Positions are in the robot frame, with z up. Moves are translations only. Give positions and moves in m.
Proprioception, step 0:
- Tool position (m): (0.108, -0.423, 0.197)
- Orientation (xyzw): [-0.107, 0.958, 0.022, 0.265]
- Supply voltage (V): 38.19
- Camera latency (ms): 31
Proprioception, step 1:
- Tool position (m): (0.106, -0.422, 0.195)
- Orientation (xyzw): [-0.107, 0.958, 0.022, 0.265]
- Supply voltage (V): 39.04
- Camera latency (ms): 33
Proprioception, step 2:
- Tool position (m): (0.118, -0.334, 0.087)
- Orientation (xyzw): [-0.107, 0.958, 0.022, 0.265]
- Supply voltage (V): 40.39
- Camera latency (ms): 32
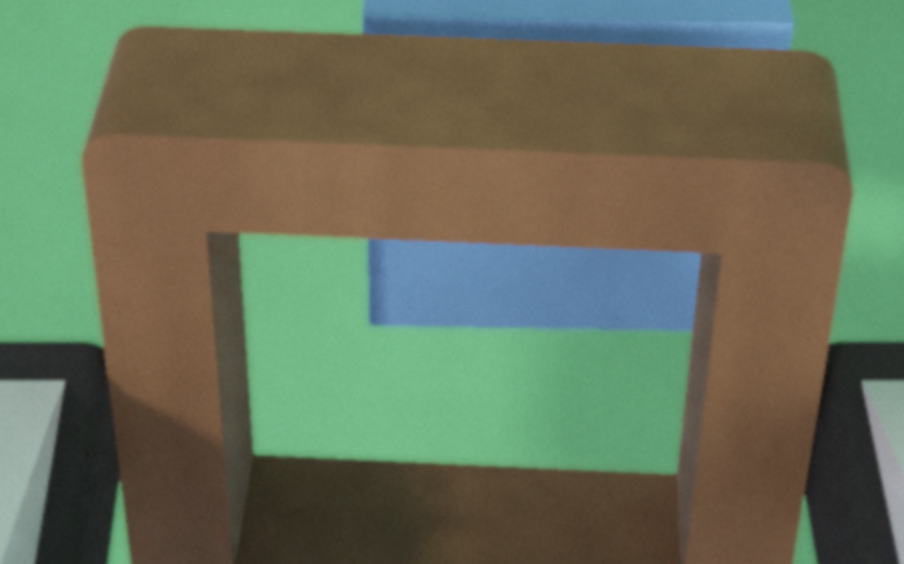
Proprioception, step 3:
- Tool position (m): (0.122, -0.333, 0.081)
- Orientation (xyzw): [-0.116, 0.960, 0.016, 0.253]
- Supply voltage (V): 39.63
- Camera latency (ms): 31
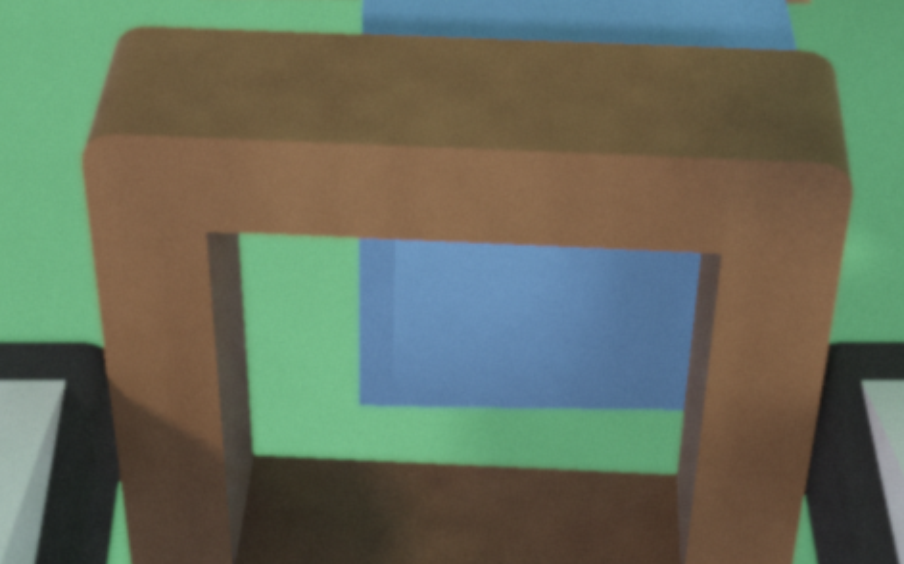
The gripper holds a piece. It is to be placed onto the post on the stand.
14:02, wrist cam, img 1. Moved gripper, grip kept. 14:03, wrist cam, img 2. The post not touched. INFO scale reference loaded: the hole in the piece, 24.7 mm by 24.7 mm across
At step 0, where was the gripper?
(0.108, -0.423, 0.197)
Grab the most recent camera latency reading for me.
31 ms
